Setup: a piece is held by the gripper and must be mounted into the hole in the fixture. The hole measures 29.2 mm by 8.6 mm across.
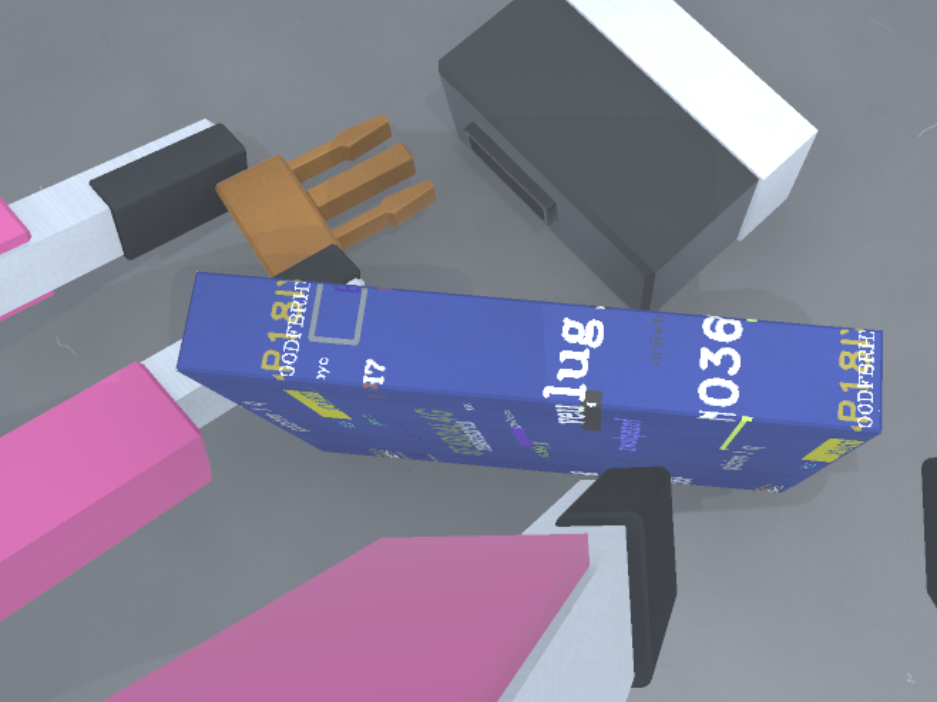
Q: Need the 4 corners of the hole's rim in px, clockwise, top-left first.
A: [467, 133], [543, 209], [545, 222], [471, 149]
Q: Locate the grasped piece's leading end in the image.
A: [409, 157]
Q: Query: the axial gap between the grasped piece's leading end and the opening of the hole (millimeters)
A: 14.5 mm
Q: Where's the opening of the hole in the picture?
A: [506, 178]
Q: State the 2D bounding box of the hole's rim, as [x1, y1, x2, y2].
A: [467, 133, 545, 222]
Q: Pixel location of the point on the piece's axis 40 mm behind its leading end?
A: [270, 229]
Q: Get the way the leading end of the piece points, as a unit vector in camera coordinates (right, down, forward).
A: [0.82, -0.51, 0.25]
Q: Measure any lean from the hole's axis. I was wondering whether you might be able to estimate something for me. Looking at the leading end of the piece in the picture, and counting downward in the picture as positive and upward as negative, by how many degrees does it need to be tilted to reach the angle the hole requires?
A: -11°
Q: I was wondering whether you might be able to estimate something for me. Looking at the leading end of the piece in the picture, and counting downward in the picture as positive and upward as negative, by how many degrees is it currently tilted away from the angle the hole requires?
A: +11°
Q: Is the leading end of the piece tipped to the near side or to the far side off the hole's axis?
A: Far side
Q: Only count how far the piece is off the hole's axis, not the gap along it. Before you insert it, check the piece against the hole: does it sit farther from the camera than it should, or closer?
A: Farther
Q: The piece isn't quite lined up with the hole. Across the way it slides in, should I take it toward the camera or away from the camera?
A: toward
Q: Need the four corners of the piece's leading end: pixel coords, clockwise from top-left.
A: [383, 113], [434, 186], [436, 201], [386, 129]
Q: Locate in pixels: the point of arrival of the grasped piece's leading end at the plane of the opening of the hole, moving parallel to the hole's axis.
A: [451, 123]
